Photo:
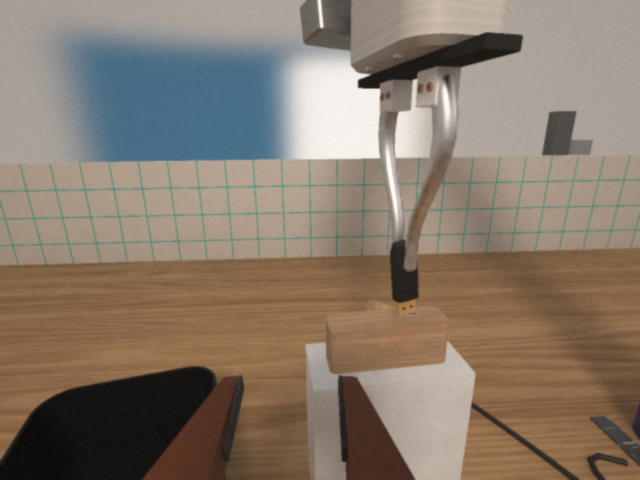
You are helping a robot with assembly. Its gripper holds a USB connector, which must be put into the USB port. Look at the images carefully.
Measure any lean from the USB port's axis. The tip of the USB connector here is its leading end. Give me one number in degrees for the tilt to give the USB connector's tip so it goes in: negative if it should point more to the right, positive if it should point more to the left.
+5°
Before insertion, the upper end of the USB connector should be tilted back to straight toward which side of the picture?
Right
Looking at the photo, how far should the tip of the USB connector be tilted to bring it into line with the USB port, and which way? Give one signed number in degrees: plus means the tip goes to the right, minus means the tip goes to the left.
-5°
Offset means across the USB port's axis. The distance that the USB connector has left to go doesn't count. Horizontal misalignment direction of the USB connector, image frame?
left
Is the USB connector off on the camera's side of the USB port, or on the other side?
the camera's side
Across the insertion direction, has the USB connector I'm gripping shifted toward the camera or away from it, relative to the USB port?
It has shifted toward the camera.
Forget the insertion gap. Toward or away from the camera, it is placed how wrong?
Too much toward the camera
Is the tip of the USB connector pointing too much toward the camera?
No
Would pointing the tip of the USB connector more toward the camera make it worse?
No
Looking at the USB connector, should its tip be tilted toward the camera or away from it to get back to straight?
toward
